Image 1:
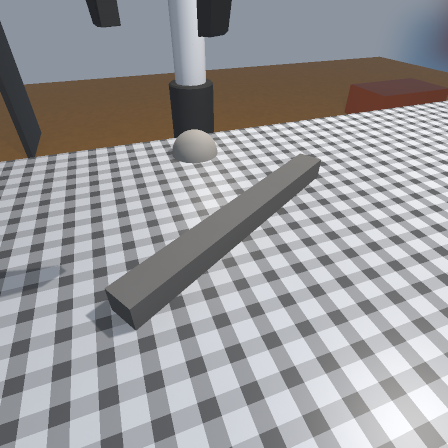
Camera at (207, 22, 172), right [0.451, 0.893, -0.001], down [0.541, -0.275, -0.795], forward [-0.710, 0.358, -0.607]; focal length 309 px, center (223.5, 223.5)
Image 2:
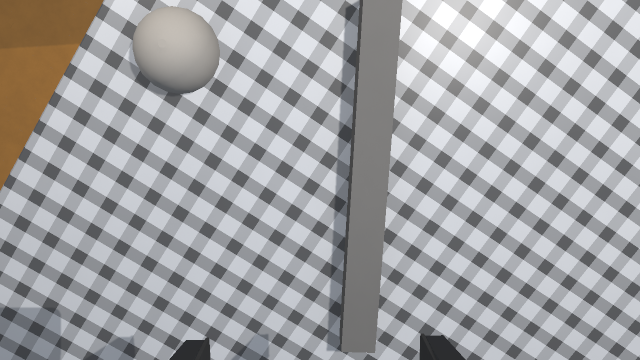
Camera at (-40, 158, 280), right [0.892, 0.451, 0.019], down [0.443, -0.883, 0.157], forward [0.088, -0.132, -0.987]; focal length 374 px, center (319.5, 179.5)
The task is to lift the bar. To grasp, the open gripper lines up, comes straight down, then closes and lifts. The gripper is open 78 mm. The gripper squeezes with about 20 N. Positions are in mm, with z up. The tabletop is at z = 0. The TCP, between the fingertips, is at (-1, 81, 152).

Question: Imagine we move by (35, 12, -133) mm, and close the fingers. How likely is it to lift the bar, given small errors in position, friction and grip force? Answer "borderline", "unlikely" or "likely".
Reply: borderline
